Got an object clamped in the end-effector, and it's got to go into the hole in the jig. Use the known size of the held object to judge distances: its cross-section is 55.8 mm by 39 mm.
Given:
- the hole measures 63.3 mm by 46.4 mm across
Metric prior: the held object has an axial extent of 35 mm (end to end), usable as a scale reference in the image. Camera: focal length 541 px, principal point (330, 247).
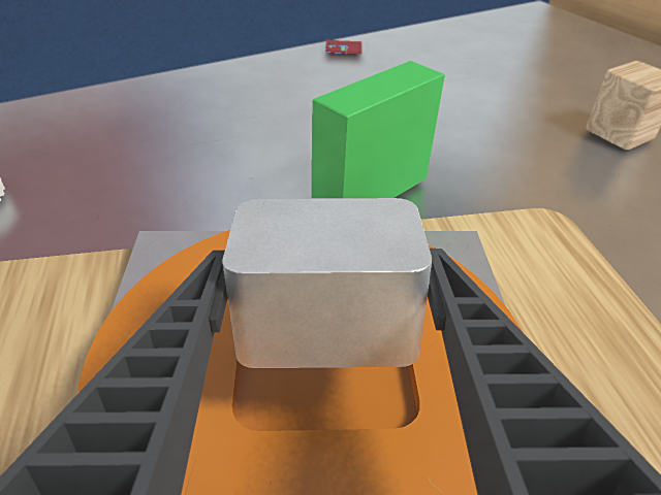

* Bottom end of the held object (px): (327, 323)
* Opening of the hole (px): (325, 370)
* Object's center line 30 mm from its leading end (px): (327, 246)
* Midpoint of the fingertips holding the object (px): (327, 256)
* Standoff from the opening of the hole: 25.5 mm
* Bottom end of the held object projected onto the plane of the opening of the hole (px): (325, 370)
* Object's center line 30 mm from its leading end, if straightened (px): (330, 254)
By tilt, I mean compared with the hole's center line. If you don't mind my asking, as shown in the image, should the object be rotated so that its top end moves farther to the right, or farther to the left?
Its top end should move 2.2° farther to the right.
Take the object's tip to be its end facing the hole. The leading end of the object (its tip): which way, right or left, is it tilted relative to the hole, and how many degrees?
Right, 2.2°
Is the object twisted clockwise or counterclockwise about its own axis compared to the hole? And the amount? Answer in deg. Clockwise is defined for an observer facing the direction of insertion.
Clockwise, 1.9 degrees
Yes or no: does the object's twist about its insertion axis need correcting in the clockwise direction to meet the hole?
No
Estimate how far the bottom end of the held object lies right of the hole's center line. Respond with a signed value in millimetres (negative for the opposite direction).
0.1
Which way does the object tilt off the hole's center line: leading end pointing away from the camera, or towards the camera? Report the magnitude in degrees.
Towards, 6.9 degrees
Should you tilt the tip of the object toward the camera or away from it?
away
